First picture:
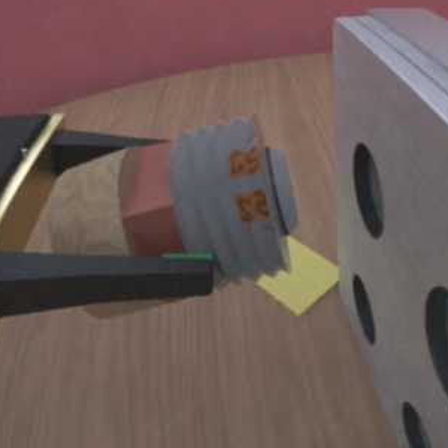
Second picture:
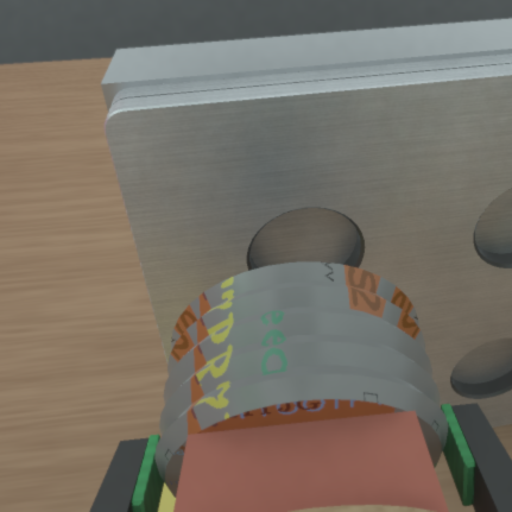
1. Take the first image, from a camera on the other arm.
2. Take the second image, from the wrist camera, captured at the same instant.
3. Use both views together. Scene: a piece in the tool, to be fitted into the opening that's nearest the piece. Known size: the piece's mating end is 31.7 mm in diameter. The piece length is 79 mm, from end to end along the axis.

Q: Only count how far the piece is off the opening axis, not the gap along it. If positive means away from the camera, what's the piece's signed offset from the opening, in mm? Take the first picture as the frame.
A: +3.4 mm
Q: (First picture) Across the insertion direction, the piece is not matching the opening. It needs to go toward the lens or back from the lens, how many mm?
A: Toward the lens, 3.4 mm.
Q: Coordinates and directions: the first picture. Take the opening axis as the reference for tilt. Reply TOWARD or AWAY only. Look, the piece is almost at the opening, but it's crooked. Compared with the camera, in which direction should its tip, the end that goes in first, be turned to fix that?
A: AWAY
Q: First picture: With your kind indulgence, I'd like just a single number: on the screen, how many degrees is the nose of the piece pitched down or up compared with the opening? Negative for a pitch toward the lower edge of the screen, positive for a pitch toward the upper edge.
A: +2°
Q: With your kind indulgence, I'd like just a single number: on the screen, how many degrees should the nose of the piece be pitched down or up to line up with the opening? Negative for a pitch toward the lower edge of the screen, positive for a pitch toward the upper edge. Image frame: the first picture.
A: -2°
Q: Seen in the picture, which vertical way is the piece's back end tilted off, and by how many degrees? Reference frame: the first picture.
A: Down, 2°
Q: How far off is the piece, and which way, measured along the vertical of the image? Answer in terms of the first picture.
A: 5.8 mm toward the top
